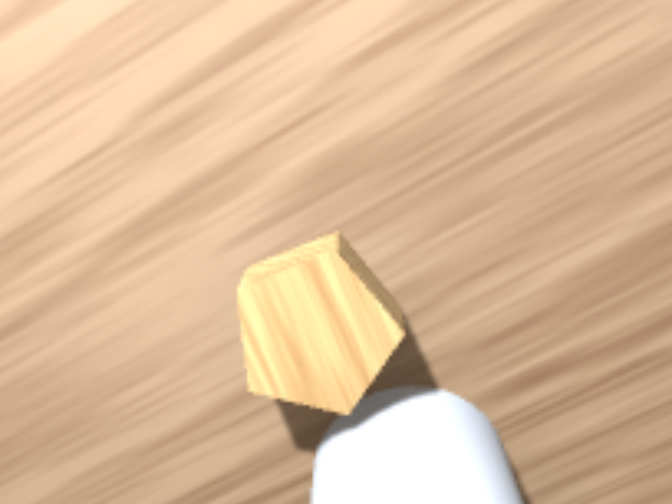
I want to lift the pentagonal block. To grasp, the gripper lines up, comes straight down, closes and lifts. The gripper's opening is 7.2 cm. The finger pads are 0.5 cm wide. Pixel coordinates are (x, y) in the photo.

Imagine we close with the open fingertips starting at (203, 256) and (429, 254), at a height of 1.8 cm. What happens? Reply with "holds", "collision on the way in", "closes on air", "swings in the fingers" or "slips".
slips
